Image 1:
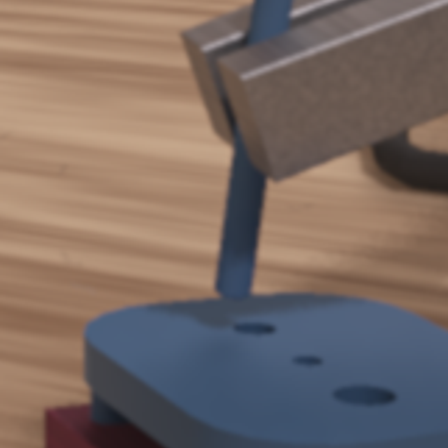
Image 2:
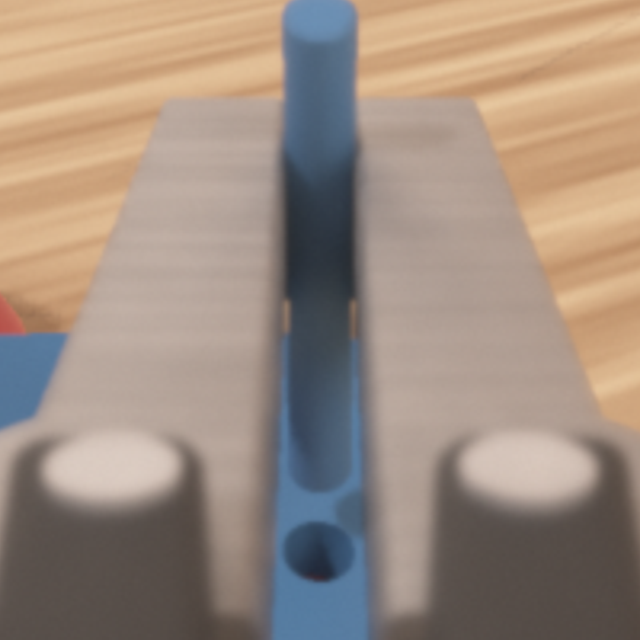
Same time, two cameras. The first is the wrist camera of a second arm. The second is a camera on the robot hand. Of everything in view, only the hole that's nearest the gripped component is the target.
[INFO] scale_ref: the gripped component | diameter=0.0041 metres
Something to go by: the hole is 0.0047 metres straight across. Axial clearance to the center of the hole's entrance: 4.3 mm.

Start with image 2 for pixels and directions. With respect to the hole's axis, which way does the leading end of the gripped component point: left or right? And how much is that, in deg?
4 degrees right
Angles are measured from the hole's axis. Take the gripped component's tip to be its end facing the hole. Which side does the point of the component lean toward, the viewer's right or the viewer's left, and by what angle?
The viewer's right, 4°
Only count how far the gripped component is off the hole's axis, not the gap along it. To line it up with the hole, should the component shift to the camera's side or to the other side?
the camera's side
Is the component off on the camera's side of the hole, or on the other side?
the other side
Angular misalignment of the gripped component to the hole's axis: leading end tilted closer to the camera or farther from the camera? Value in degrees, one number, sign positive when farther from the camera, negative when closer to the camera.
5
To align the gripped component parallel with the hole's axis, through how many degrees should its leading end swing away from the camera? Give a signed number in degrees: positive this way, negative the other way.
-5
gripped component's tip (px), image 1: (232, 293)
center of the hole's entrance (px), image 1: (254, 328)
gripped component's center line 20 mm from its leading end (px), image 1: (256, 117)
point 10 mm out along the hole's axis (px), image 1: (257, 241)
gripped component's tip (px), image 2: (320, 468)
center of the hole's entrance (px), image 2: (318, 551)
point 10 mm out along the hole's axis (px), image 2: (331, 441)
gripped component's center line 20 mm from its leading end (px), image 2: (319, 253)
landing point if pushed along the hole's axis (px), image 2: (314, 514)
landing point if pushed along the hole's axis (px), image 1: (231, 330)
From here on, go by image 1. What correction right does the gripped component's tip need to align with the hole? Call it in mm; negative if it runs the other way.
3
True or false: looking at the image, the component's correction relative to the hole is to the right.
True
